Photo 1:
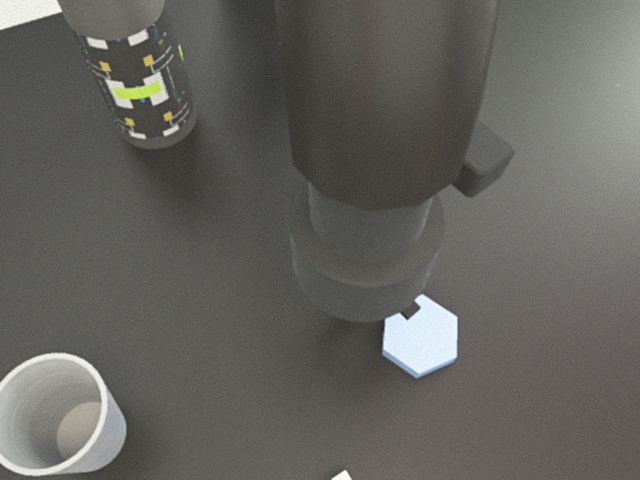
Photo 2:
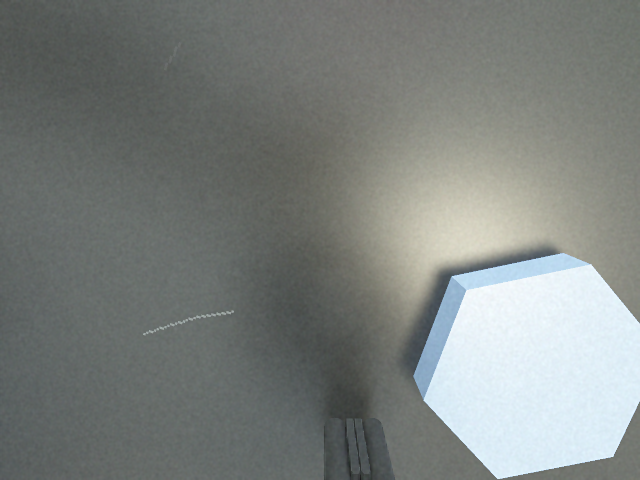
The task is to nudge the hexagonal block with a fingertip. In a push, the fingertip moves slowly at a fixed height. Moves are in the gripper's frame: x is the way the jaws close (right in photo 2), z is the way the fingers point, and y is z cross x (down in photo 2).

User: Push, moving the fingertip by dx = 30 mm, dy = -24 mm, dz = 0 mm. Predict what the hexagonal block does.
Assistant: It slides, and turns clockwise by about 25° (seen from above).
